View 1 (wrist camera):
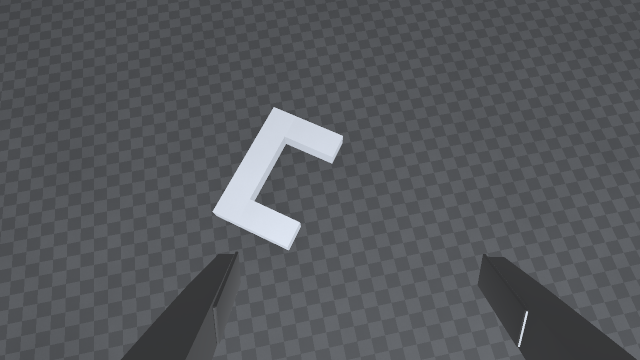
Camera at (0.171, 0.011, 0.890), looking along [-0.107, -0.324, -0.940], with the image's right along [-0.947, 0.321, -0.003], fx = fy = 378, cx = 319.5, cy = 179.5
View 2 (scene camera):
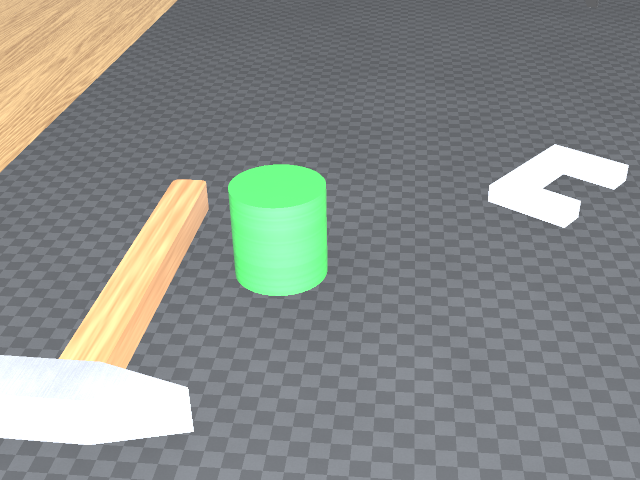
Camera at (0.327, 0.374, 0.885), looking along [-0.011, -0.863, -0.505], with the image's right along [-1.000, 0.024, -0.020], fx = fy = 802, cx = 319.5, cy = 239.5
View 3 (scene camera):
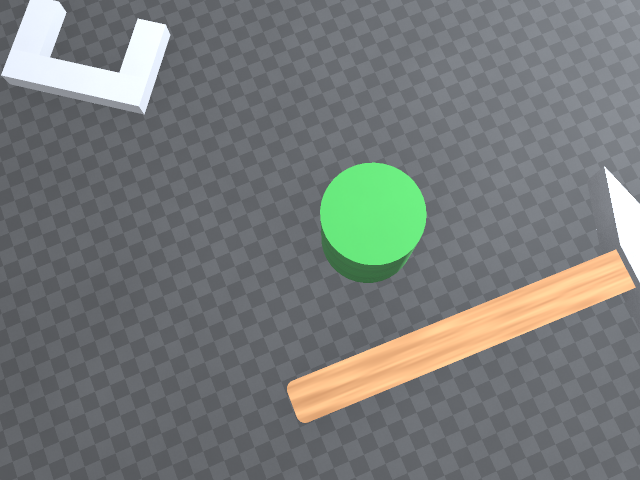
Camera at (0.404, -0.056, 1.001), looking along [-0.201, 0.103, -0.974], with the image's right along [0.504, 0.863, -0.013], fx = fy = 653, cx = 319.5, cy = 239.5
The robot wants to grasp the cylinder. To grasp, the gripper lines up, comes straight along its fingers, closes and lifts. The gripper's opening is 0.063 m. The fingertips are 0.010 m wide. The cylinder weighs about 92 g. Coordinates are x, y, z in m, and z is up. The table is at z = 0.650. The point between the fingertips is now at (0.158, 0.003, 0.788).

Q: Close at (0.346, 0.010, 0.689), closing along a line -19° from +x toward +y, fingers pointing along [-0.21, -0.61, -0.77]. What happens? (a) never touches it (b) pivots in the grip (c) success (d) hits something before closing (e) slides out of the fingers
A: c
